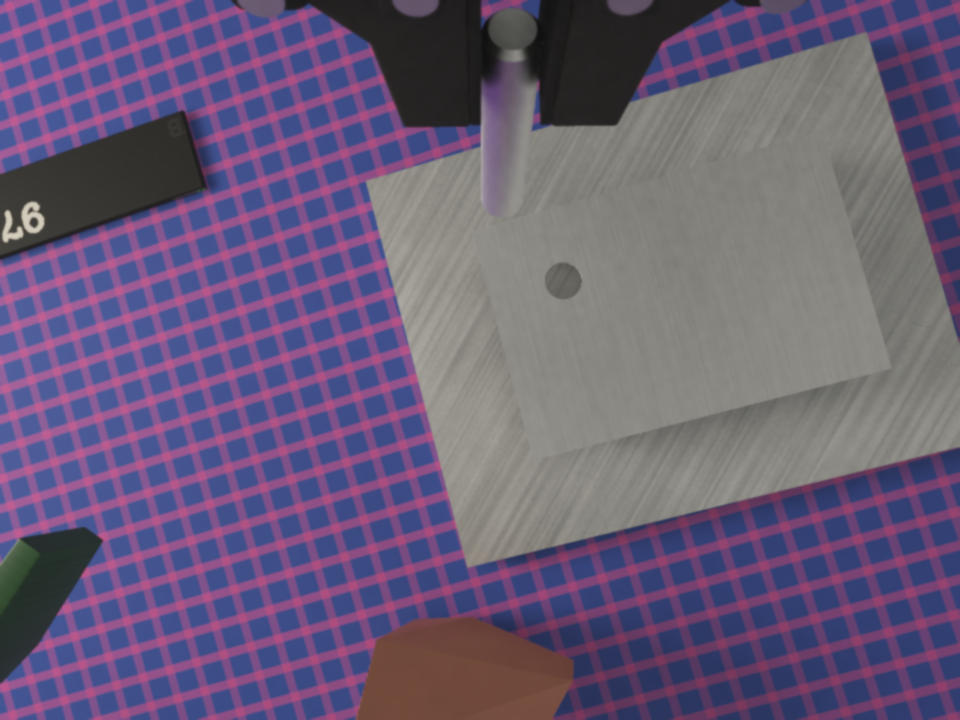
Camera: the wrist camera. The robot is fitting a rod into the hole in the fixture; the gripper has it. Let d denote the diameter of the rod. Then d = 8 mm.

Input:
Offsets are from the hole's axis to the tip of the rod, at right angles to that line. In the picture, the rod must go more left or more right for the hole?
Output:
More right
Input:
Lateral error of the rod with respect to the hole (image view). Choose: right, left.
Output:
Left
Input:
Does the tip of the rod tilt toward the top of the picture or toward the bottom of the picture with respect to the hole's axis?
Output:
Down
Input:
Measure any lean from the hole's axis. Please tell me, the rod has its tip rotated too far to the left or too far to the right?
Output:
Too far to the left.
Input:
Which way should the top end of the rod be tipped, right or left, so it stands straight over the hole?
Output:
It should be tipped left.
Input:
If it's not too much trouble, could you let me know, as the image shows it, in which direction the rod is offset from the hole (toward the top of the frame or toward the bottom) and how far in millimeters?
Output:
Toward the top of the frame, 10.0 mm
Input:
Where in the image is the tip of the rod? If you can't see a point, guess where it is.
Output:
(501, 200)
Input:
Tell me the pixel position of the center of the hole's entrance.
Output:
(563, 280)
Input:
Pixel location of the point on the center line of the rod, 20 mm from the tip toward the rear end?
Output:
(505, 145)
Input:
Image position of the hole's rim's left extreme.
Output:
(544, 280)
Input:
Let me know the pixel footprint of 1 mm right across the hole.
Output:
4.0
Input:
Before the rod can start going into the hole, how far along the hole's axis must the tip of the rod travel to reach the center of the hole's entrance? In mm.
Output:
Hard to tell from nearly end-on: probably 31 to 49 mm. A look from the side would help.
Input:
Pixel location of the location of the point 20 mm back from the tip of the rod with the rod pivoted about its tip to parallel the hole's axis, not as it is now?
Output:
(494, 170)
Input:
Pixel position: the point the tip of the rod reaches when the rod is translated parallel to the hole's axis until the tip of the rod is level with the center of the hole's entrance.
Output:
(511, 242)
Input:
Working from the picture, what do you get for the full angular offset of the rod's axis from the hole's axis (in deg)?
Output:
13
